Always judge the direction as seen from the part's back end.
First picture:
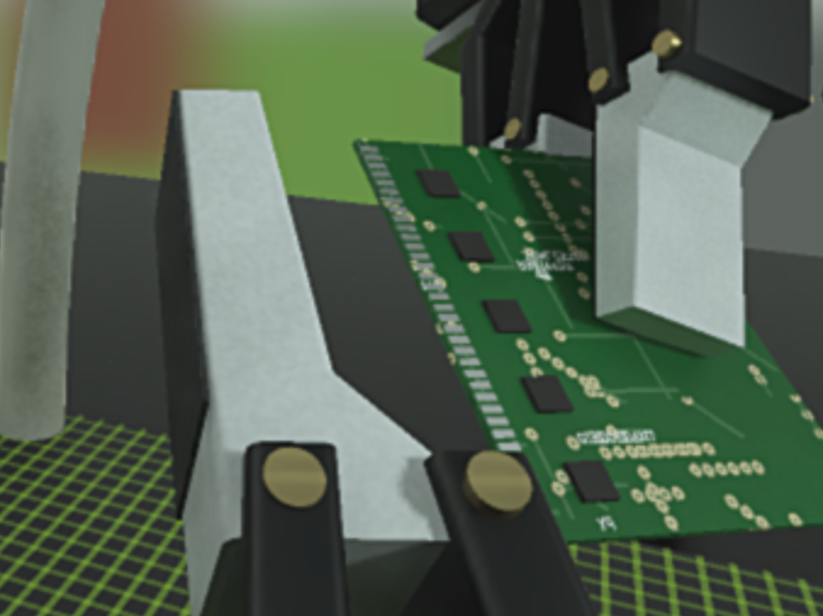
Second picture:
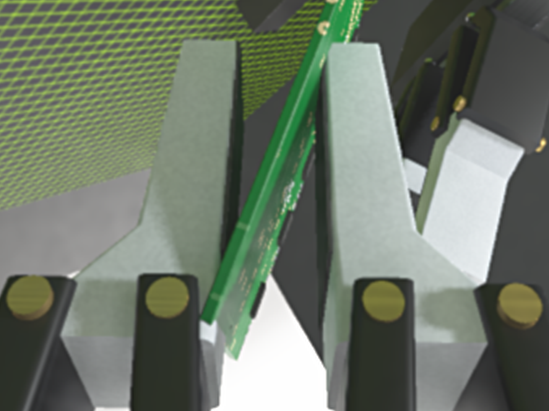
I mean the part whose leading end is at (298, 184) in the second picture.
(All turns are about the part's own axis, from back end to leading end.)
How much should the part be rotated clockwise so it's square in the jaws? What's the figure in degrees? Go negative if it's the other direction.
-19
